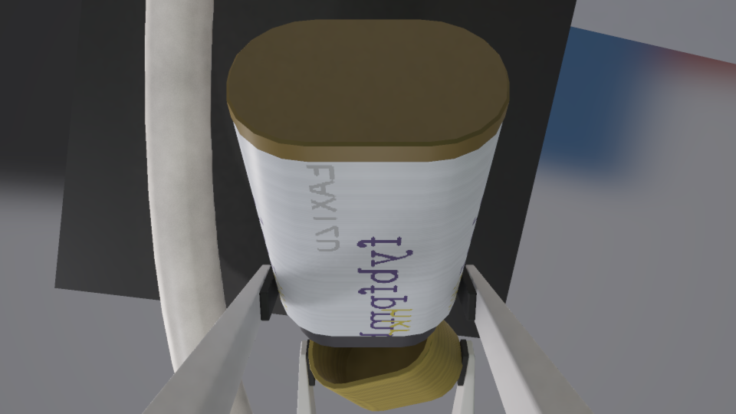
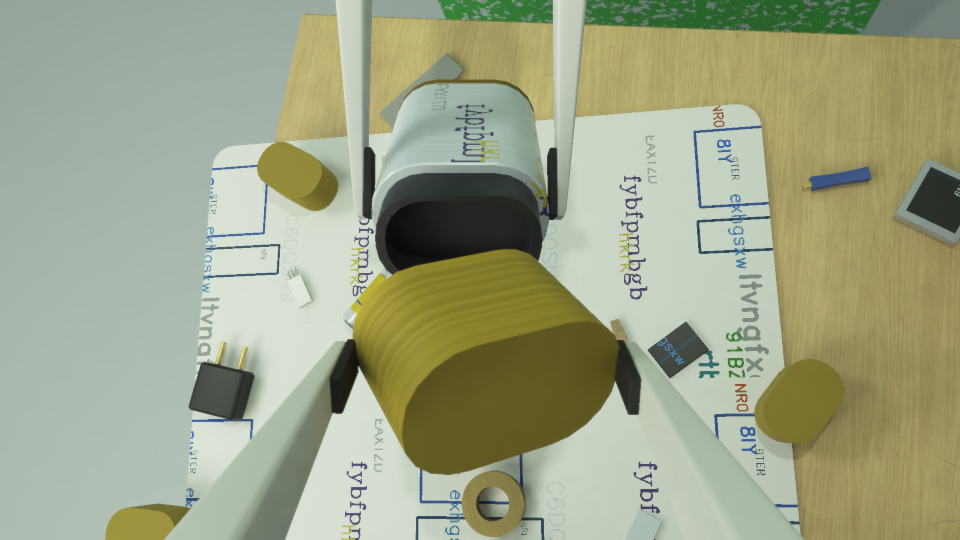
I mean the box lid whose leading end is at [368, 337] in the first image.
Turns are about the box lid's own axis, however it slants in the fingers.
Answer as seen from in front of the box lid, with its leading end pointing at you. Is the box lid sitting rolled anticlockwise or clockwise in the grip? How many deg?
anticlockwise, 3.8°
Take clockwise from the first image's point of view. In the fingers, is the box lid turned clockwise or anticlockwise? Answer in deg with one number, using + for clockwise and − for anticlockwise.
-3.8
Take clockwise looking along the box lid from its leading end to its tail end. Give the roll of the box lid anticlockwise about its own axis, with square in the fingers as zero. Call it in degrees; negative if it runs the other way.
3.8
